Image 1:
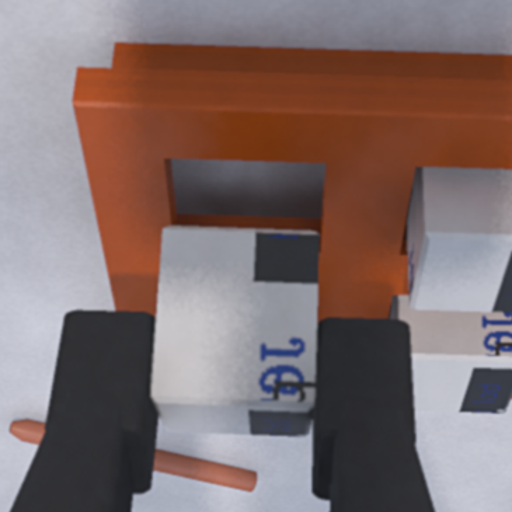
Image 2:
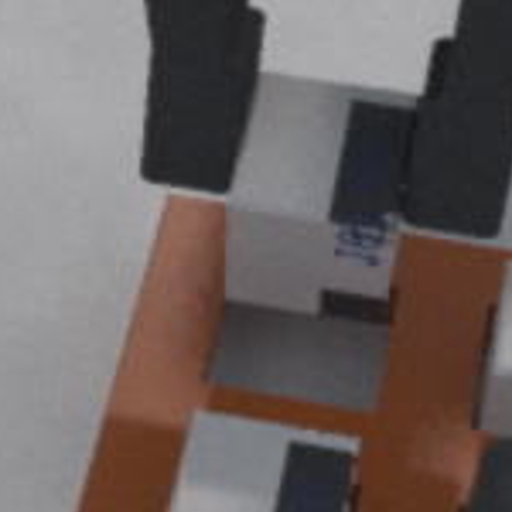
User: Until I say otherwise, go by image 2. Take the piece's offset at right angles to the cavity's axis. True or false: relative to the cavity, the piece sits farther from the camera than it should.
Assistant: True

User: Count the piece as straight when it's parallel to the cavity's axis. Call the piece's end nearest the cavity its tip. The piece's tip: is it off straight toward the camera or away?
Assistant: Away, by 13°.

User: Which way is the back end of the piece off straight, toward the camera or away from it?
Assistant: Toward the camera, by 13°.
